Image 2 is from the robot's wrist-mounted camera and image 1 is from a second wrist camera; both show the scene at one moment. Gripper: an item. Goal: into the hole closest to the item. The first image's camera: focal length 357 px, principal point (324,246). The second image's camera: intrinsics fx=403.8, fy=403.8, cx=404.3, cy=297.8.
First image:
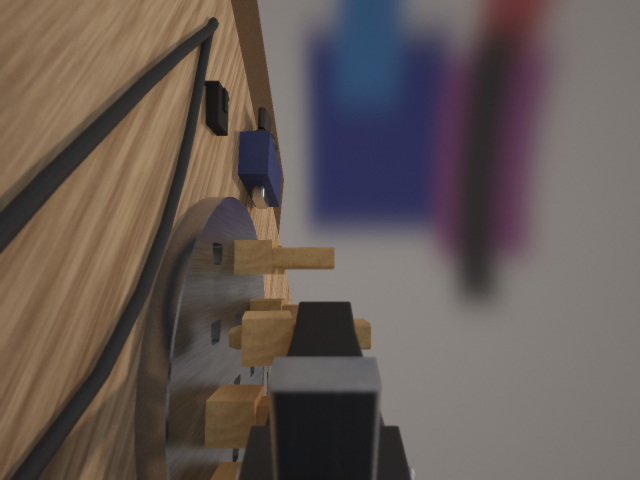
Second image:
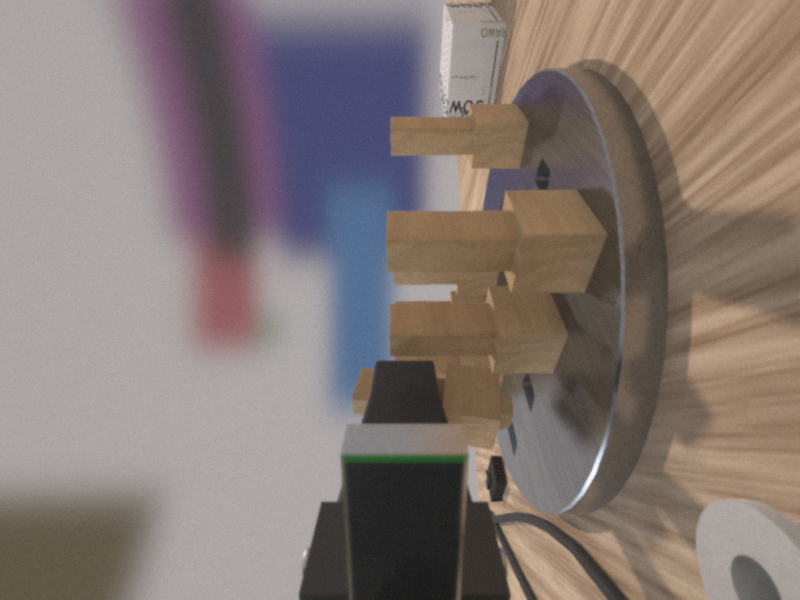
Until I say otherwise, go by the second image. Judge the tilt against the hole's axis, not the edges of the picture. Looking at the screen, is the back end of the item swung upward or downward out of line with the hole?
upward
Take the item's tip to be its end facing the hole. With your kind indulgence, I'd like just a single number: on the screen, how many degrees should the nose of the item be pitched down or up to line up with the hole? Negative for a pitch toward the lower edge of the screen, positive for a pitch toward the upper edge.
+8°
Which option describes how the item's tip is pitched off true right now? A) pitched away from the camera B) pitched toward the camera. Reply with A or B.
B
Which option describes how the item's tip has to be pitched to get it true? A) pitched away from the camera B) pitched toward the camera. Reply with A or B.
A
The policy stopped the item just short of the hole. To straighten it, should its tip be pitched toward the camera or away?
Its tip should be pitched away from the camera.
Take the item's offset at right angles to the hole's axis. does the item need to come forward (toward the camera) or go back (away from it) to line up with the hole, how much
back, 5.6 mm
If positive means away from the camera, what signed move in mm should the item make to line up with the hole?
+5.6 mm
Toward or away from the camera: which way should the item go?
Away from the camera
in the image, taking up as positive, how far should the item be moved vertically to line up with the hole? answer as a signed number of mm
+7.4 mm
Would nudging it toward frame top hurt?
No
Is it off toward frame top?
No
